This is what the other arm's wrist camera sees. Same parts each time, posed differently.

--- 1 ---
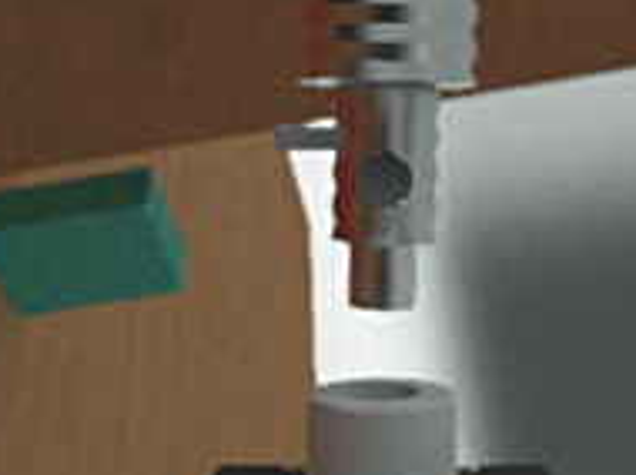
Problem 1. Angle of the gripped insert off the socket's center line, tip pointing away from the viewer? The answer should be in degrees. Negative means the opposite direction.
-2
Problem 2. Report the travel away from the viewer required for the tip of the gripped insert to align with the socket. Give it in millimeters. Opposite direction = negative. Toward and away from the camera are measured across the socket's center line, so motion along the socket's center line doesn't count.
0
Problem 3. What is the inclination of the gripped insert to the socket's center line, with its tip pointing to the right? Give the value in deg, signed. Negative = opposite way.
-1
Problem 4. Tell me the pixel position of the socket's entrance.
(381, 391)
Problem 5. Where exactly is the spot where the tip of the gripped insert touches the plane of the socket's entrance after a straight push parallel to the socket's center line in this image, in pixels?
(381, 391)
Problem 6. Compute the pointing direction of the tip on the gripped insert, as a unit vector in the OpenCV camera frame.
[-0.03, 1.00, 0.07]

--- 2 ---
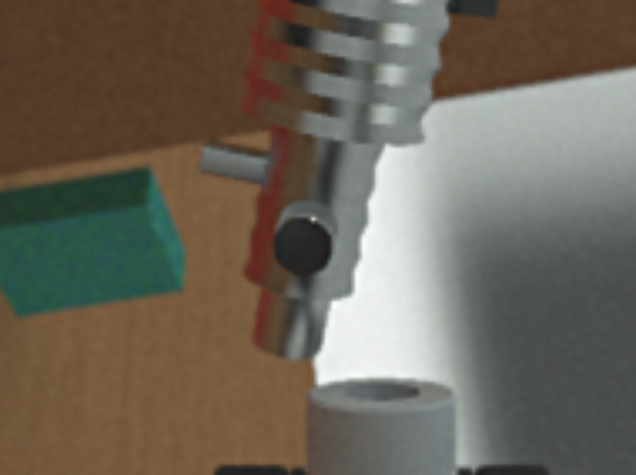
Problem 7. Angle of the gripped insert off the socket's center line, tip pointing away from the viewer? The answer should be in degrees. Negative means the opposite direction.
9
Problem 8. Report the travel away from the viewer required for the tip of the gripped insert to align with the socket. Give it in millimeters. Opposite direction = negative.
6
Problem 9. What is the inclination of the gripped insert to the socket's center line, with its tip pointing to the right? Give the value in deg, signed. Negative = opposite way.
-11
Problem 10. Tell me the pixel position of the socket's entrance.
(381, 391)
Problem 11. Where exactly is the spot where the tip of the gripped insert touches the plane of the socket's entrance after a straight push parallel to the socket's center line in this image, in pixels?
(286, 405)
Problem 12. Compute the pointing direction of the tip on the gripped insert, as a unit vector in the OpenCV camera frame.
[-0.20, 0.95, 0.25]

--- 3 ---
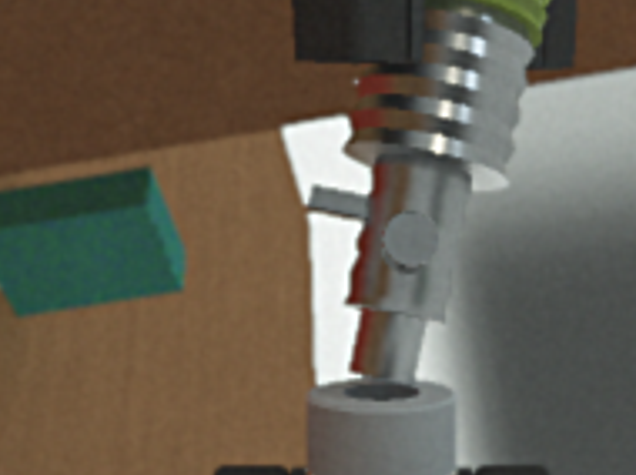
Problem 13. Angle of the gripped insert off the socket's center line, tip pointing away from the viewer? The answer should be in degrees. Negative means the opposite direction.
-14
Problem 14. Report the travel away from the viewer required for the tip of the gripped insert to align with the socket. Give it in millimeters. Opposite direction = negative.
0
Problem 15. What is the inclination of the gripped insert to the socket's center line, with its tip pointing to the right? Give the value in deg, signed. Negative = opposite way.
-12
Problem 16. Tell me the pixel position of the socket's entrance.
(381, 391)
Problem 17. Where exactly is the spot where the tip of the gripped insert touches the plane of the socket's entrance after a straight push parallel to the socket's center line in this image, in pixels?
(380, 391)
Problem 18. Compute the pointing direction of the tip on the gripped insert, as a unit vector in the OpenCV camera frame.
[-0.20, 0.97, -0.15]

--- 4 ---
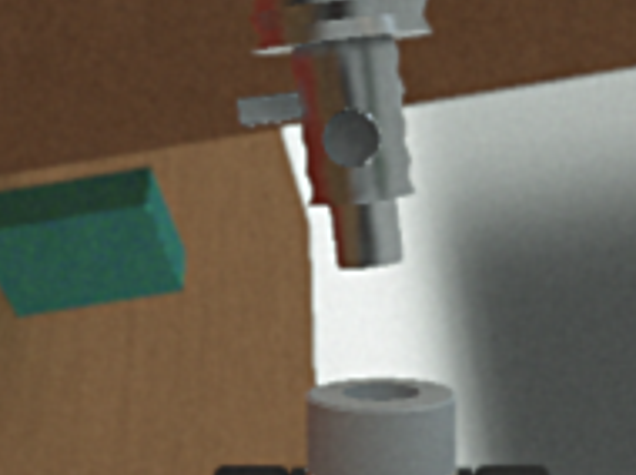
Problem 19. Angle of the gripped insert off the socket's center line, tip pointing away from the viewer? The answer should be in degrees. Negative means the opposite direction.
0
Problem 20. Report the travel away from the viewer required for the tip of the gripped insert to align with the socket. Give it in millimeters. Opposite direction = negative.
-1
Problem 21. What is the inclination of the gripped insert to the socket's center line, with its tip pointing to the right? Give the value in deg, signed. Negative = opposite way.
7
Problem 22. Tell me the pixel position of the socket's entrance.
(381, 391)
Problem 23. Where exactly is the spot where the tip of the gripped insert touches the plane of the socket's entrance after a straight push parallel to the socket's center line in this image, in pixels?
(370, 390)
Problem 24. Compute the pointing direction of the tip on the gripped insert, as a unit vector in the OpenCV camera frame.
[0.12, 0.99, 0.10]

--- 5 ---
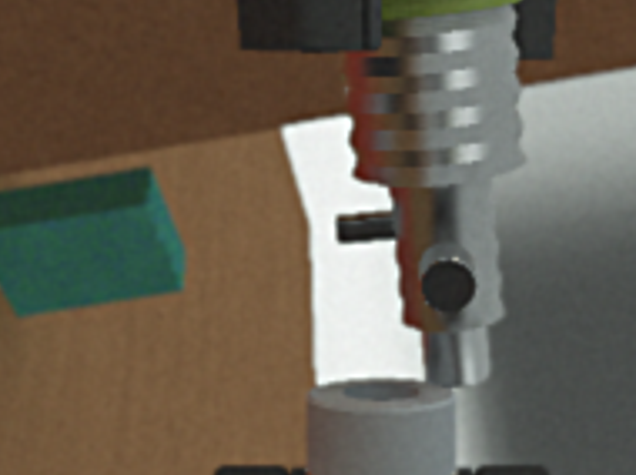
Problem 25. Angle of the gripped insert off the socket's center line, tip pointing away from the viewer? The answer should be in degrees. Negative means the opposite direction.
9
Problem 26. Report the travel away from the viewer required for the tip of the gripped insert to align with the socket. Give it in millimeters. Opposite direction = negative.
-5
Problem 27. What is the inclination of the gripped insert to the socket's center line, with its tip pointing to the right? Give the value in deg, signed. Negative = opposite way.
5
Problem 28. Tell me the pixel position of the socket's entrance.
(381, 391)
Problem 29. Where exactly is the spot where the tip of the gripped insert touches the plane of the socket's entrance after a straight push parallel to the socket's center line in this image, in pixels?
(457, 382)
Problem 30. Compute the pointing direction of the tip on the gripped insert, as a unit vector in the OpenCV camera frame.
[0.10, 0.96, 0.25]

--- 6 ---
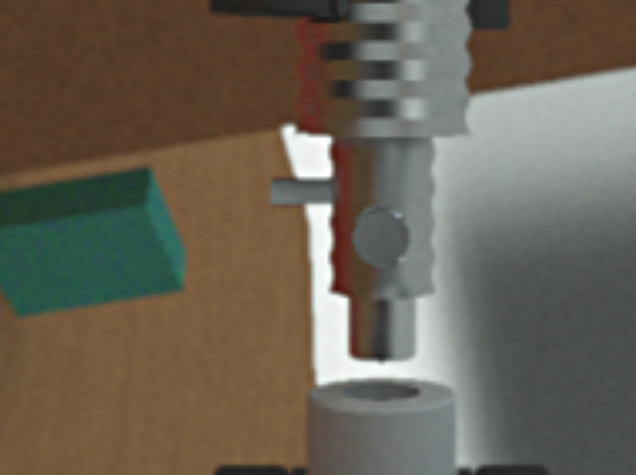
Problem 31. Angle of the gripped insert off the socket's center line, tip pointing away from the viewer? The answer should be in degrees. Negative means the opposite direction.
0
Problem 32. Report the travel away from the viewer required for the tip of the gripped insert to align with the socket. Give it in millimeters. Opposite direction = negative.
0
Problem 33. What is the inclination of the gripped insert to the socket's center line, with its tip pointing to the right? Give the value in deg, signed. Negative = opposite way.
0
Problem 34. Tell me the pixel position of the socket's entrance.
(381, 391)
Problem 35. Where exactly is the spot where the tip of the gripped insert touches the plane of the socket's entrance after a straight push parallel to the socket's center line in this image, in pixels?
(381, 391)
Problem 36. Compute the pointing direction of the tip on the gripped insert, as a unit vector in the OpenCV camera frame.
[0.00, 1.00, 0.10]
